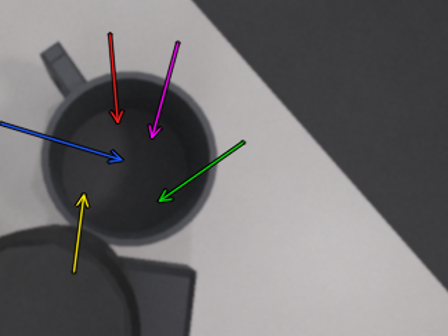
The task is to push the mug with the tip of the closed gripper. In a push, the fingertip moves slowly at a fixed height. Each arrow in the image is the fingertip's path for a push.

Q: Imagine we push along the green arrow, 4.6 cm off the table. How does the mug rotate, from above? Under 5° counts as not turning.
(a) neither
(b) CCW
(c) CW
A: c
